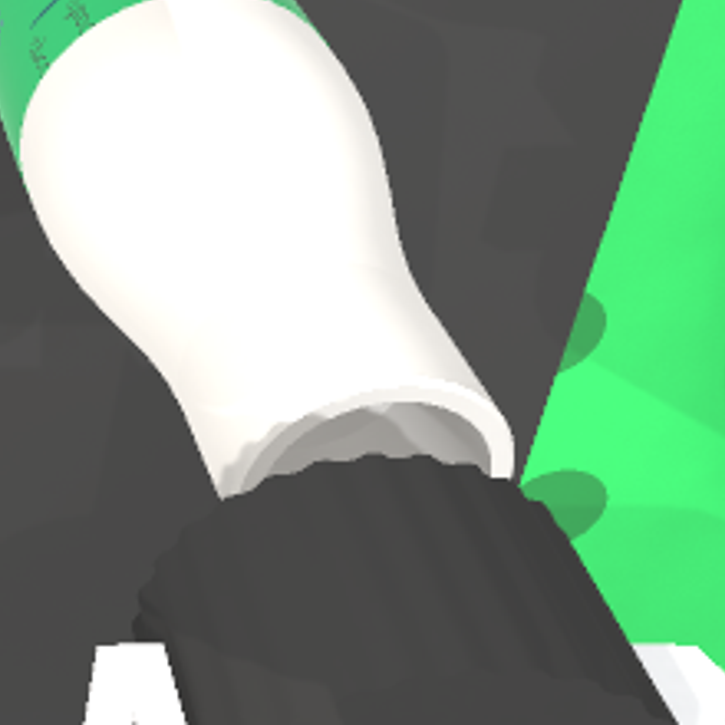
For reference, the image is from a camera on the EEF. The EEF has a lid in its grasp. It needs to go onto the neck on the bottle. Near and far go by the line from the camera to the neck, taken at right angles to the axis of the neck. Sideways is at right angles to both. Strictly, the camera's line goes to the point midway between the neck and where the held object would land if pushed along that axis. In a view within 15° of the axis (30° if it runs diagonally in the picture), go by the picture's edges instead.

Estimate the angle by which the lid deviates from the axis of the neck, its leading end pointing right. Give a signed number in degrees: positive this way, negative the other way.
+3

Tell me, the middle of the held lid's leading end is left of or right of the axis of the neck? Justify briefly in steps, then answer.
Leading end at [351, 612], neck at [374, 490]
Gap along the axis ≈ 8.5 mm
Pushed straight on, it lands at [296, 497]
Its miss has a component of 72.9 px left
Scale that way ≈ 16.24 px/mm
Offset = 72.9 / 16.24 = 4.5 mm
Final answer: left

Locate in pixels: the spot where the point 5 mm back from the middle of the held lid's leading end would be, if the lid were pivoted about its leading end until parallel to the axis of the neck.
[388, 691]
